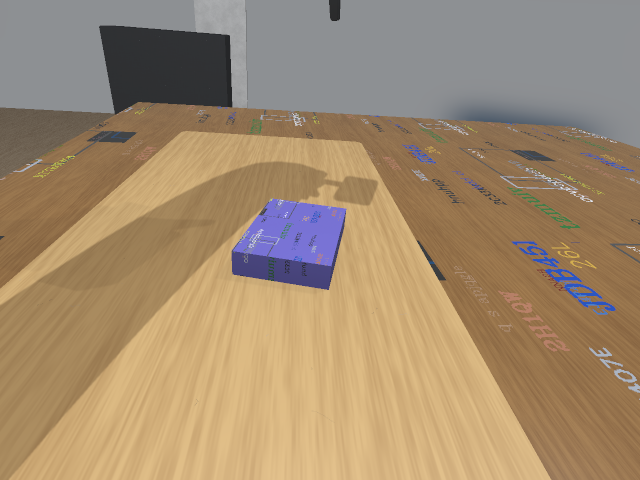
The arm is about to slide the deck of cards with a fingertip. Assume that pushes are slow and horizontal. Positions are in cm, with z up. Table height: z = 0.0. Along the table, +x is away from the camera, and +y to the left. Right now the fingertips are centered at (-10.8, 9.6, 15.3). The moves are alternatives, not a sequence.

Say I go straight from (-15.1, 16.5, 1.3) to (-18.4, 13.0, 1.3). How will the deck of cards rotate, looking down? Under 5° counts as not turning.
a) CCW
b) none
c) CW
a

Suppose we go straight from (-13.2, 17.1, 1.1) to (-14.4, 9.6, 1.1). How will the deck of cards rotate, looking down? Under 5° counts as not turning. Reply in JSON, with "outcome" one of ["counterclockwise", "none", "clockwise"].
{"outcome": "clockwise"}

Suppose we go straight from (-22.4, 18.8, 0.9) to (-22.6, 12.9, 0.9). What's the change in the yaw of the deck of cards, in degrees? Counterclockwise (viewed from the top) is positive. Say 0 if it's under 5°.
19

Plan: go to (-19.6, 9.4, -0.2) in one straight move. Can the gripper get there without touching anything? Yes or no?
No

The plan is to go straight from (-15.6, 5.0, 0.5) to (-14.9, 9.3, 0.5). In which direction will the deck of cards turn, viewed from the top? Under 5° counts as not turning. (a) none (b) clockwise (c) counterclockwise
c

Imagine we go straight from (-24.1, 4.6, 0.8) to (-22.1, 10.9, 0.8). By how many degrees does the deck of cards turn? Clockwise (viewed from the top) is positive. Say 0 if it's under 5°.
19

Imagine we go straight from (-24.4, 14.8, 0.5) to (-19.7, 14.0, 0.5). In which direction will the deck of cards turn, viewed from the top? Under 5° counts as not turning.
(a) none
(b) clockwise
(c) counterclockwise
b

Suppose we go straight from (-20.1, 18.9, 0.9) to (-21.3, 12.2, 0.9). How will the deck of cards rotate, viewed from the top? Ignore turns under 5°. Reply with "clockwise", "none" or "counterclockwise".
counterclockwise

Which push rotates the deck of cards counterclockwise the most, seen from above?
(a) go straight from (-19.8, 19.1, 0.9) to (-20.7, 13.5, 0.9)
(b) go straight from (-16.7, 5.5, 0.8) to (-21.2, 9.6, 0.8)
(a)

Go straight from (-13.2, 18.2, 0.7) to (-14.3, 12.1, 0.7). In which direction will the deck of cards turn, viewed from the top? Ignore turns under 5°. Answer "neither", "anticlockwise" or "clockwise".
clockwise

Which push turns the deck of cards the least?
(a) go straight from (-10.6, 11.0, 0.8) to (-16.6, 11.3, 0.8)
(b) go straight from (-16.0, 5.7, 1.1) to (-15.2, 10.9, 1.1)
(a)

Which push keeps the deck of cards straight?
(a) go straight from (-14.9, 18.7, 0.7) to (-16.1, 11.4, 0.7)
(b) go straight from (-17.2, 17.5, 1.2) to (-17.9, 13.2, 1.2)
(b)
